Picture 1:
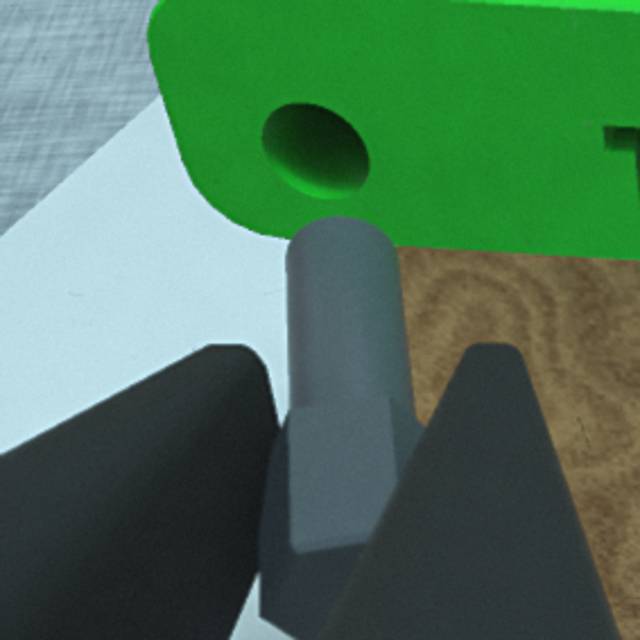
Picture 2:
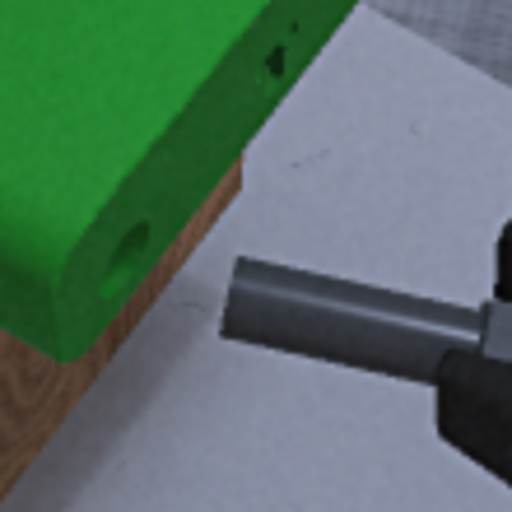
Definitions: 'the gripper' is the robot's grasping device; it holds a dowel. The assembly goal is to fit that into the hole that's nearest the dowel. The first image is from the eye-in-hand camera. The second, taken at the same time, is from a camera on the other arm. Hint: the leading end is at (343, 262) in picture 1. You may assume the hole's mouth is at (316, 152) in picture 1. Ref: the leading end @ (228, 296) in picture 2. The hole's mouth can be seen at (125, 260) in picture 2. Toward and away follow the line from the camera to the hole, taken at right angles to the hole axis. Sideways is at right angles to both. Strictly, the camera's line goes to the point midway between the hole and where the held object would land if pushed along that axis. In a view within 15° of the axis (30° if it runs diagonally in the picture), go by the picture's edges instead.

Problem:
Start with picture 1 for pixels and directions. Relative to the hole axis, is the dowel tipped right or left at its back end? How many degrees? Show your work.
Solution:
Leading end at (343, 262)
30 mm back along its center line: (356, 466)
If it were straight, that would be at (214, 458)
The difference has a component of 120.1 px right
At about 13.37 px/mm, that's 120.1 / 13.37 = 9.0 mm
Its back end leans asin(9.0 / 30) = 17° that way, so its leading end points left
So: Right, 17°
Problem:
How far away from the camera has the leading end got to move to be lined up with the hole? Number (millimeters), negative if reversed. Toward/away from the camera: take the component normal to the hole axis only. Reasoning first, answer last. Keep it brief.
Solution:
Picture 1: leading end at (343, 262), hole at (316, 152)
Picture 2: leading end at (228, 296), hole at (125, 260)
Let g be the gap along the axis, d the offset away from picture 1's camera, and s the offset to the right in picture 1
s ≈ 7.5 mm
In picture 1 it looks 6.9 mm out along the axis: 0.59 g + 0.81 d - 0.03 s = 6.9
In picture 2 it looks 12.7 mm out along the axis: 0.95 g + 0.13 d + 0.28 s = 12.7
Solving: g = 11.1 mm, d = 0.7 mm
So: -0.7
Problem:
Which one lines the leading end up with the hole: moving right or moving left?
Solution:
Left
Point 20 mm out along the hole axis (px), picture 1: (235, 258)
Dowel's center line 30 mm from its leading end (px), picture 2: (478, 353)
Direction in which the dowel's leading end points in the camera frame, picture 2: [-0.97, -0.23, 0.07]
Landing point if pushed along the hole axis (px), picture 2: (150, 251)
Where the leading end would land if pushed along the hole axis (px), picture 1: (380, 204)
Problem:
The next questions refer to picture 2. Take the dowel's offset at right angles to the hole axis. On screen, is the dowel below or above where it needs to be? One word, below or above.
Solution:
above
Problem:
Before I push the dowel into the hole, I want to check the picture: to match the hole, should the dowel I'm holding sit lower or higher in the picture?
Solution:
lower
